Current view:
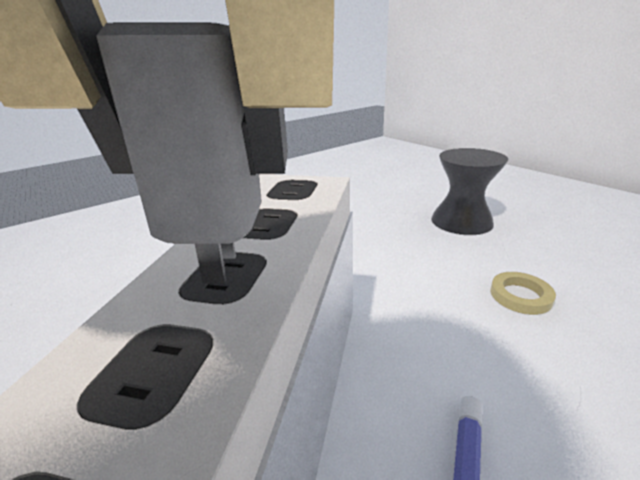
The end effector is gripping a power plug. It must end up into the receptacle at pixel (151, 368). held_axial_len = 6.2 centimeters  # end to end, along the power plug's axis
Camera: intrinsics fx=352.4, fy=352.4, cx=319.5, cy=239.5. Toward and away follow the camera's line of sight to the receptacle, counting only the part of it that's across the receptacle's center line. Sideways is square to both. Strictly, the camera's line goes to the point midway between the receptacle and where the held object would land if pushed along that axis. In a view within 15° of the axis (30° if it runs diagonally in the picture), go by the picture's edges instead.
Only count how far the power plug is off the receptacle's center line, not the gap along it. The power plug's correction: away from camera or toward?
Toward the camera.

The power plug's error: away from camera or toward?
Away from the camera.

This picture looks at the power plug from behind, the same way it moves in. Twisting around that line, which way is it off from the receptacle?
Counterclockwise.

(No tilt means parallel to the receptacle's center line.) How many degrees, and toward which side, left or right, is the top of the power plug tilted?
2 degrees, right

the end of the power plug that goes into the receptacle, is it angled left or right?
left

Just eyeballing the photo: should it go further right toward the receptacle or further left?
It should go further left.

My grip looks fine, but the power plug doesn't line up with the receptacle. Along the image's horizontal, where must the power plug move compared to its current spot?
To the left of it.

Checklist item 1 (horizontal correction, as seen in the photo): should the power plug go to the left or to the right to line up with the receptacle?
Left
